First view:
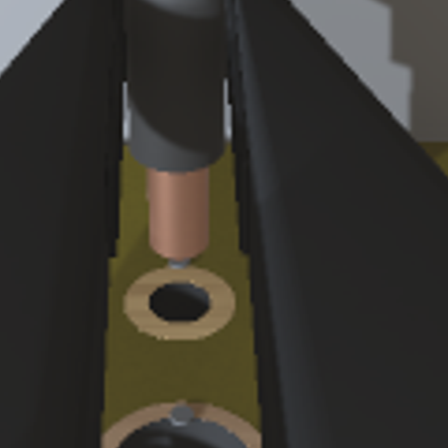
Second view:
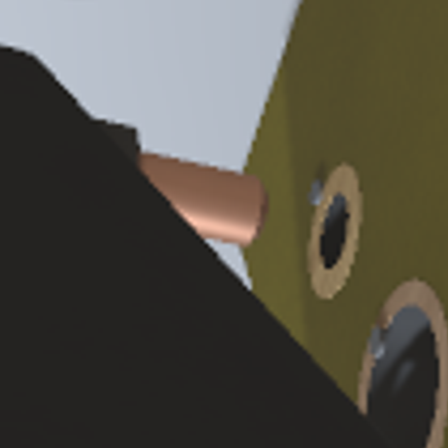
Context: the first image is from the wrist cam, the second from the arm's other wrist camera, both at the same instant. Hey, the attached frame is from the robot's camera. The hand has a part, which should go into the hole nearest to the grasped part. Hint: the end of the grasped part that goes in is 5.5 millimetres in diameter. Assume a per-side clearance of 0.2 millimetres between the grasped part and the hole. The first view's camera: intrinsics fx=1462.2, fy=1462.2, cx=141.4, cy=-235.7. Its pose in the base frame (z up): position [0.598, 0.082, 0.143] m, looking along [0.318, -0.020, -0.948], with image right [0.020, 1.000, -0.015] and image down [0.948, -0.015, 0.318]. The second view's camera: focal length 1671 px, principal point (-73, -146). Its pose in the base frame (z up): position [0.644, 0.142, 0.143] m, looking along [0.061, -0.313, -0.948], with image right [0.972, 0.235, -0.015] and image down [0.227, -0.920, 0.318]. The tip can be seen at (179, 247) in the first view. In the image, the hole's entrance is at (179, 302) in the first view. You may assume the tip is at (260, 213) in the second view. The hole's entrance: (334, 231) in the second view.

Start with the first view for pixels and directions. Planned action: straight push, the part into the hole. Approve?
Yes. It's lined up and straight, so guide it straight in.
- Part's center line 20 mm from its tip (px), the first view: (176, 56)
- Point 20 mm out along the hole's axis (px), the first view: (177, 116)
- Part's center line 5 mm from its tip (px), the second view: (197, 199)
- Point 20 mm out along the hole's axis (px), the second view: (85, 175)
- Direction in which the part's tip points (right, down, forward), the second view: [0.97, 0.23, 0.06]
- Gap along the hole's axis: 6 mm
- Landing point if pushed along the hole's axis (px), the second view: (334, 230)
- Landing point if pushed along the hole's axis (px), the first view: (180, 301)
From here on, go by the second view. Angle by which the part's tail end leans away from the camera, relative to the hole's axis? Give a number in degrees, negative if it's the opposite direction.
0
